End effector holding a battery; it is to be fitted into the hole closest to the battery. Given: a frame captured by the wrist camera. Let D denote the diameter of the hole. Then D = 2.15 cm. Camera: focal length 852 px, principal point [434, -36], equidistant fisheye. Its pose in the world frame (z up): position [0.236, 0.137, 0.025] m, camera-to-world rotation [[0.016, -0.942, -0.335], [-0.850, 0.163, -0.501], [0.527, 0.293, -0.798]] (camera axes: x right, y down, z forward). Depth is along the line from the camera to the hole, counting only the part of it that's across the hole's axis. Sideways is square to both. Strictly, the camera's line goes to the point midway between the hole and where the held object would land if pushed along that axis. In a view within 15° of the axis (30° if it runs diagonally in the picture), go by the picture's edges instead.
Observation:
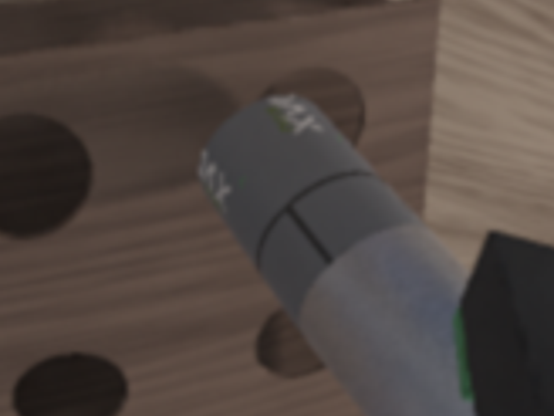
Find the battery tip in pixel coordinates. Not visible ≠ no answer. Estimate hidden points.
[263, 153]
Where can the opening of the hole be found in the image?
[306, 127]
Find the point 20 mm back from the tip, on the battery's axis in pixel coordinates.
[334, 243]
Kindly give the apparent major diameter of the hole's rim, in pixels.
132
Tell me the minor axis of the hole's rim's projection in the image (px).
106
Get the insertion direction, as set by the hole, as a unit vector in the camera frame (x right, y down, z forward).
[-0.53, -0.29, 0.80]
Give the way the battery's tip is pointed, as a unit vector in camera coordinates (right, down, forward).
[-0.59, -0.44, 0.67]
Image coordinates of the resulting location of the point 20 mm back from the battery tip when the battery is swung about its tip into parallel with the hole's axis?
[321, 226]
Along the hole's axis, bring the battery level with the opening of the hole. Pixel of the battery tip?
[242, 126]
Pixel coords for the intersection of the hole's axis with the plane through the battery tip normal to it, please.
[330, 153]
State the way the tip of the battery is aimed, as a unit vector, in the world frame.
[0.18, 0.09, -0.98]
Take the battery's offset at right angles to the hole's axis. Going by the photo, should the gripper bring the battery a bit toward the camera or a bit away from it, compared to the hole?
A bit away from the camera, 8.2 mm.
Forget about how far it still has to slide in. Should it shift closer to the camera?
No
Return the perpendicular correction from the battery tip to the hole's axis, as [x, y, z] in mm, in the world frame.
[-3.2, -10.8, 0.0]
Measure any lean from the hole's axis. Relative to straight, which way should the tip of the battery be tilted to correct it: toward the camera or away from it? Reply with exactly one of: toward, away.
away
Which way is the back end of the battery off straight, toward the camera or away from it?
Away from the camera, by 11.9°.
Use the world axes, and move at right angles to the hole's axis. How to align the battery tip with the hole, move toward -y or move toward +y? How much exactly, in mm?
10.8 mm -y
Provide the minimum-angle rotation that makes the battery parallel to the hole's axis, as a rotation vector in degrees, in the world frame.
[-5, 11, 0]
